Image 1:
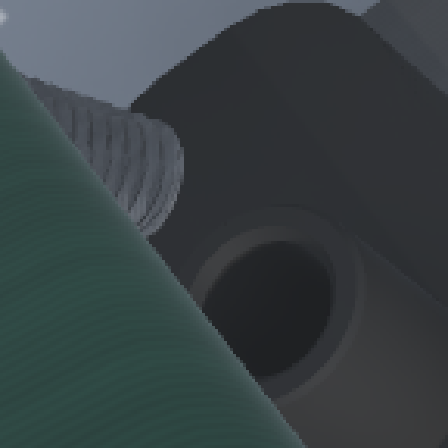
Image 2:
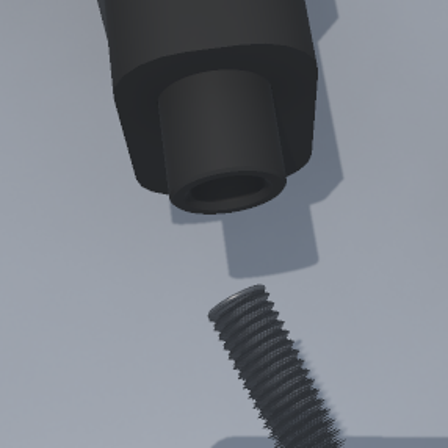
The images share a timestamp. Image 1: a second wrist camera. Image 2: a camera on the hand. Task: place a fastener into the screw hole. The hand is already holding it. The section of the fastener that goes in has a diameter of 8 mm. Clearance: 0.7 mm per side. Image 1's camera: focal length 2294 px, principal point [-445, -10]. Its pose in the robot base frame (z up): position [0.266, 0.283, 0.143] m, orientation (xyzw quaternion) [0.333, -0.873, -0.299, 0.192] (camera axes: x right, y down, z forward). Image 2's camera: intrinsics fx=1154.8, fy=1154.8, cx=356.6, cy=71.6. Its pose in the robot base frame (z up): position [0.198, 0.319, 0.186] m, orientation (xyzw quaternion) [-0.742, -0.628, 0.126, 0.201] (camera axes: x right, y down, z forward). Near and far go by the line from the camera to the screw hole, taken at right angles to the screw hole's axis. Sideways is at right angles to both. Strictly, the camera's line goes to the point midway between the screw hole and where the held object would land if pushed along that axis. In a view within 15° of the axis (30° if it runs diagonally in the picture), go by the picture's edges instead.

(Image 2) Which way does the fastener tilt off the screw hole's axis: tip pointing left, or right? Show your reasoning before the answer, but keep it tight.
Tip at [235, 299]
10 mm back along its center line: [274, 374]
If it were straight, that would be at [247, 382]
The difference has a component of 27.9 px right
At about 8.62 px/mm, that's 27.9 / 8.62 = 3.2 mm
Its back end leans asin(3.2 / 10) = 19° that way, so its tip points left
=> left

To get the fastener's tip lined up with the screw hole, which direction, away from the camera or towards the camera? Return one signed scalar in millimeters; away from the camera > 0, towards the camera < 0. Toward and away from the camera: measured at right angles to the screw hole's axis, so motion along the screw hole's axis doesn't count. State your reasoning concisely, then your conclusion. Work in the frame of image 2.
Image 2: tip at [235, 299], screw hole at [228, 193]
Image 1: tip at [145, 182], screw hole at [258, 304]
Let g be the gap along the axis, d the offset away from image 2's camera, and s the offset to the right in image 2
s ≈ -1.0 mm
In image 2 it looks 12.7 mm out along the axis: 0.93 g + 0.36 d = 12.7
In image 1 it looks 9.6 mm out along the axis: 0.64 g + 0.71 d + 0.29 s = 9.6
Solving: g = 12.7 mm, d = 2.5 mm
=> -2.5

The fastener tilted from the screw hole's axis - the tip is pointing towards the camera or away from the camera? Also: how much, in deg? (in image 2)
towards, 5°

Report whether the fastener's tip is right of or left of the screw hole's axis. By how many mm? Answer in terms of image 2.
left, 1.0 mm
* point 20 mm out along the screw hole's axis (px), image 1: [77, 171]
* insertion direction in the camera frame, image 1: [0.70, 0.47, 0.53]
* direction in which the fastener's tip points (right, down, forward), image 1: [0.90, 0.29, 0.32]
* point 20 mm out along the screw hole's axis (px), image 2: [251, 353]
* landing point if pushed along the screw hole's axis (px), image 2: [222, 202]
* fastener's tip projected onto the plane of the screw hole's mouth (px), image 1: [255, 265]

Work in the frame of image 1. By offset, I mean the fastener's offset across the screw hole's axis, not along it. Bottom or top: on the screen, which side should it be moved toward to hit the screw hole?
bottom

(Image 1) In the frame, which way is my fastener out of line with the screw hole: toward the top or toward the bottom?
top
